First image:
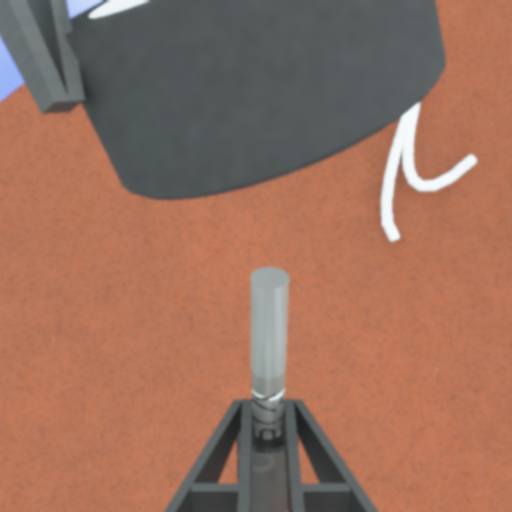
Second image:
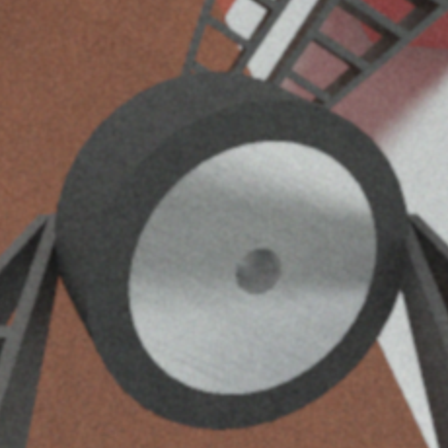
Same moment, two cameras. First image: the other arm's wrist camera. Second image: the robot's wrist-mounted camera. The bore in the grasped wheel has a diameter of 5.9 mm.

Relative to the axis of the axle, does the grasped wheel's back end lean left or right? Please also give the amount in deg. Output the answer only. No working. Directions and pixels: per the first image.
20.1 deg left
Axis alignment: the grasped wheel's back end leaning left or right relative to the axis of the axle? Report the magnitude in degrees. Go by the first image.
20.1 deg left
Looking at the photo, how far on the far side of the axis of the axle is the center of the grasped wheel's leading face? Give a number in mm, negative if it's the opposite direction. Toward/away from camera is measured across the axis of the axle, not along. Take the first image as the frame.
-1.1
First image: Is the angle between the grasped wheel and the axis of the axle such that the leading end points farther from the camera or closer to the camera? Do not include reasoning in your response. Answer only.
closer
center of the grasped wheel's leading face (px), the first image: (276, 118)
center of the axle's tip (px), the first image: (269, 277)
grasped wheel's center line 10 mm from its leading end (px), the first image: (248, 35)
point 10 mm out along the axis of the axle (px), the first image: (270, 217)
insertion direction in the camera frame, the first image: [0.00, 0.76, 0.65]
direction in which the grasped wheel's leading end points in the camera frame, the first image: [0.34, 0.77, 0.54]
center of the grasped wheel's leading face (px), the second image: (203, 219)
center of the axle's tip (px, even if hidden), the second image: (184, 214)
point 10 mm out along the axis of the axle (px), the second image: (191, 219)
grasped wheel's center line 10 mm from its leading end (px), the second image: (232, 246)
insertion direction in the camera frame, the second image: [-0.14, 0.01, 0.99]
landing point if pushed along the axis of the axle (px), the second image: (185, 207)
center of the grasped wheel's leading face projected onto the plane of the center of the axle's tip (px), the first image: (273, 281)
